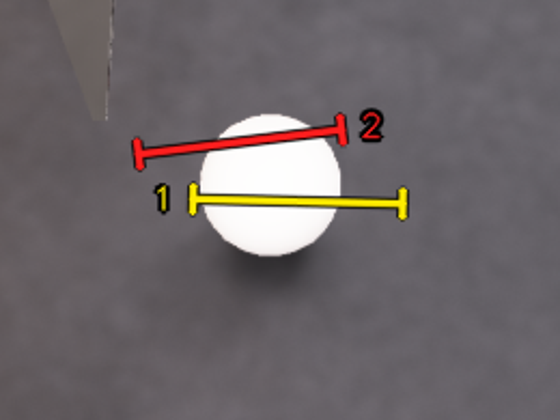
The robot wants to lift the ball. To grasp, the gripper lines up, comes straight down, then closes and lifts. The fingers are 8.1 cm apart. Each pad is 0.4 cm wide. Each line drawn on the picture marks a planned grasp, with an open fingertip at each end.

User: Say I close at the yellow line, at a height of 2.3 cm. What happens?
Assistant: It's held firmly, and lifts cleanly.
